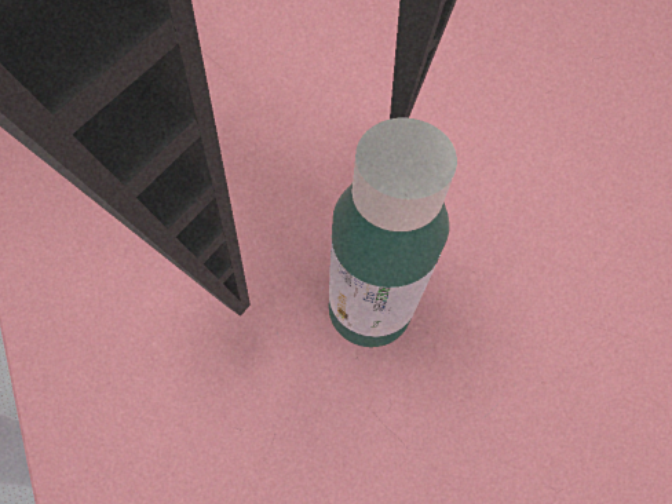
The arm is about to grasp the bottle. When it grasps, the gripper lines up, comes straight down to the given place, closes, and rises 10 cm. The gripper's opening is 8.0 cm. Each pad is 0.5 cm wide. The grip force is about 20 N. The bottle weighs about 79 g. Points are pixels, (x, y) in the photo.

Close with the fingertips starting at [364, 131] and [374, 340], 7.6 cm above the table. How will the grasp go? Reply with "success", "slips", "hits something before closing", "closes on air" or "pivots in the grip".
success
